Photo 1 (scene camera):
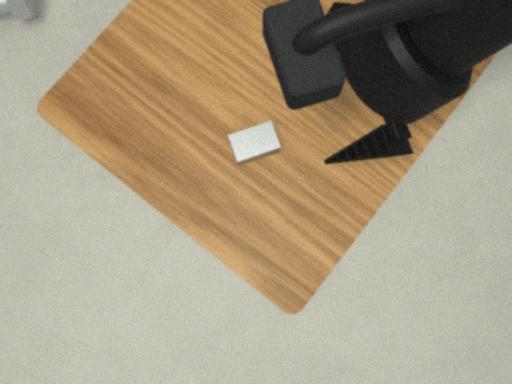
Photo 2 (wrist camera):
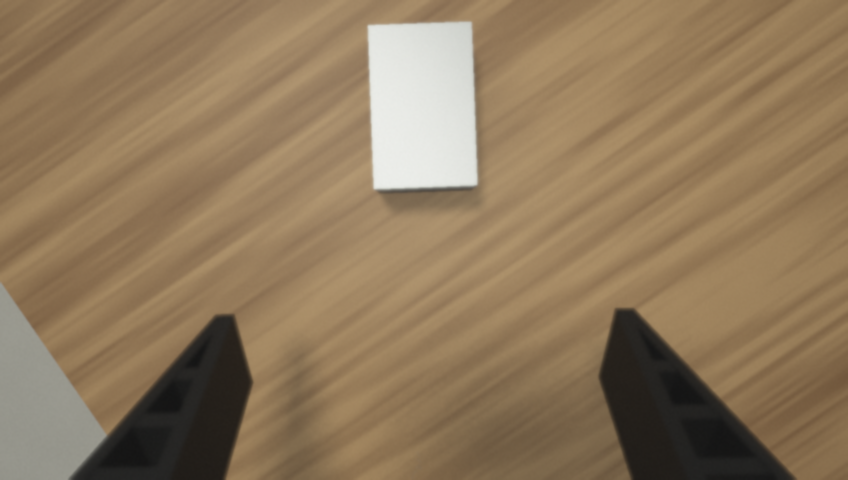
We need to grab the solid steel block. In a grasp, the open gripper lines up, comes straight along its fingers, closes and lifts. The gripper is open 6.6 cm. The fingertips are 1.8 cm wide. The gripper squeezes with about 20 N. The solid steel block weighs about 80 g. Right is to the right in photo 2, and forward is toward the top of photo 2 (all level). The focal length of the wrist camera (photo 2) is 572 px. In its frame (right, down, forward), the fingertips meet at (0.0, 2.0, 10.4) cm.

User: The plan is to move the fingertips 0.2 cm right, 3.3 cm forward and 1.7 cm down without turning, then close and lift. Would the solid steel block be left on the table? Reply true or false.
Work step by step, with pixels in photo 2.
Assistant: Open fingertips: (277, 176) and (588, 171)
Their height above the table: 1.1 cm
Way in: clear.
The fingers overlap it by 0.5 cm from their tips.
Width at the pads: 2.0 cm
Once gripped, the pads press on it head-on.
Weight: about 80 g
Center of mass: (422, 112)
The pads can hold that.
Answer: false

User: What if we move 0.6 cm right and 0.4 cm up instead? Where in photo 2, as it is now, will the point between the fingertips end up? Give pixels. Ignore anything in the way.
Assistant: (459, 351)

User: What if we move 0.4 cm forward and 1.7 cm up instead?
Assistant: (425, 342)
